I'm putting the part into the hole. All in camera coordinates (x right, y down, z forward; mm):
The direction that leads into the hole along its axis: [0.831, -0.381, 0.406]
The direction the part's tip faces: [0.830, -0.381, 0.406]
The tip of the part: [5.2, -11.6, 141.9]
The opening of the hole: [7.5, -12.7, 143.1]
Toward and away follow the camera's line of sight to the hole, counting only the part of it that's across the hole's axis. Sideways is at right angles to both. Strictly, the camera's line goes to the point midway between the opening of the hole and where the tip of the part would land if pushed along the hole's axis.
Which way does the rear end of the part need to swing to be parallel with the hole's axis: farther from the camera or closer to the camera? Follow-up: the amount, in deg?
0°
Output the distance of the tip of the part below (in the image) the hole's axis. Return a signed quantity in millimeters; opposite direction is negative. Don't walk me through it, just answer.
0.1
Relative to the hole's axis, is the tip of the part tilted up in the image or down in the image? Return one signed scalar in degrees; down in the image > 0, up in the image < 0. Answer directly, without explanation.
0
